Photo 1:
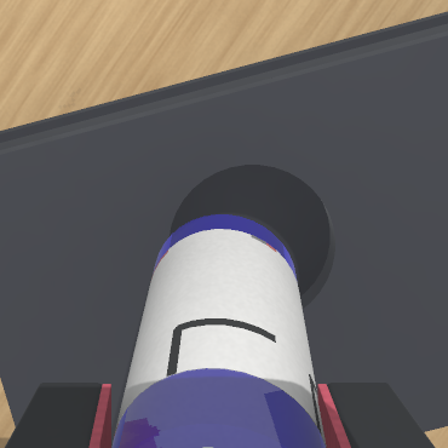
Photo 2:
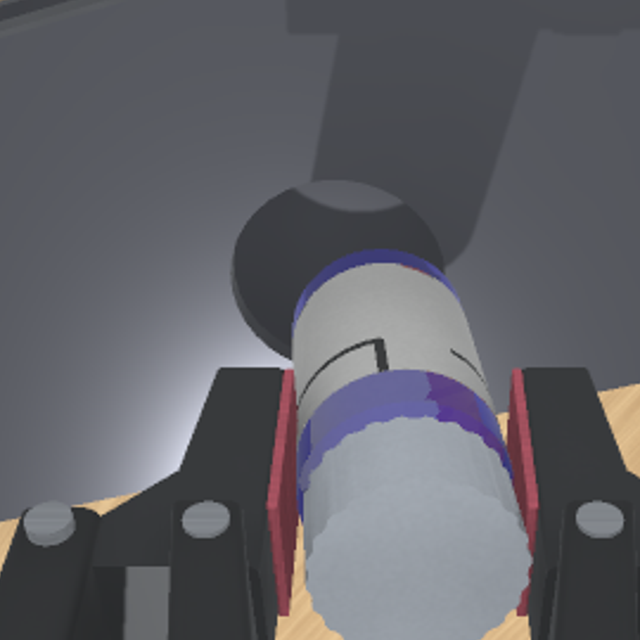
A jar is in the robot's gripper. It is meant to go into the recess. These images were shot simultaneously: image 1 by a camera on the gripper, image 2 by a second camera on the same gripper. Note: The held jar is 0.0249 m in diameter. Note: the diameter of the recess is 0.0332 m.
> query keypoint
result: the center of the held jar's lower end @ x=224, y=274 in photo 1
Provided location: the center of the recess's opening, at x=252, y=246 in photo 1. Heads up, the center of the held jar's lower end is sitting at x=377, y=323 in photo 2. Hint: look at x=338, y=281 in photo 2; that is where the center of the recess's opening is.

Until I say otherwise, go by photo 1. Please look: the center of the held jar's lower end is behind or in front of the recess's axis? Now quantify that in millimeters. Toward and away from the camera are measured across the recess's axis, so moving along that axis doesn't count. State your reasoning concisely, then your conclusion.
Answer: Photo 1: leading end at x=224, y=274, recess at x=252, y=246
Photo 2: leading end at x=377, y=323, recess at x=338, y=281
Let g be the gap along the axis, d the offset away from photo 1's camera, and s the offset to the right in photo 1
s ≈ -6.1 mm
In photo 1 it looks 3.3 mm out along the axis: 0.45 g + 0.89 d + 0.05 s = 3.3
In photo 2 it looks 5.4 mm out along the axis: 0.48 g - 0.83 d + 0.28 s = 5.4
Solving: g = 11.6 mm, d = -1.8 mm
So: in front, 1.8 mm

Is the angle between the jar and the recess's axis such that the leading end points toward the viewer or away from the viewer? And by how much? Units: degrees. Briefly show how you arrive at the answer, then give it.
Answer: Leading end at x=224, y=274
30 mm back along its center line: x=220, y=414
If it were straight, that would be at x=242, y=398
The difference has a component of 12.9 px away from the viewer
At about 7.51 px/mm, that's 12.9 / 7.51 = 1.7 mm
Its rear end leans asin(1.7 / 30) = 3° that way, so its leading end points toward the viewer
So: toward, 3 degrees

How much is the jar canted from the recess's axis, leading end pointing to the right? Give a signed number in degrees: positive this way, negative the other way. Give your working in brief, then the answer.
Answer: Leading end at x=224, y=274
30 mm back along its center line: x=220, y=414
If it were straight, that would be at x=242, y=398
The difference has a component of 25.3 px to the left
At about 7.89 px/mm, that's 25.3 / 7.89 = 3.2 mm
Its rear end leans asin(3.2 / 30) = 6° that way, so its leading end points to the right
So: +6
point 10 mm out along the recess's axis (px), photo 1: x=258, y=272
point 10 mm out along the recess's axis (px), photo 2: x=335, y=314
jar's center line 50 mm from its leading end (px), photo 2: x=411, y=525
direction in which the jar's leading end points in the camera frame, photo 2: [-0.09, -0.55, 0.83]
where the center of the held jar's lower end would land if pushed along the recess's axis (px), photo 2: x=379, y=285
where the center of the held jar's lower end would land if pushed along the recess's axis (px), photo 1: x=220, y=243
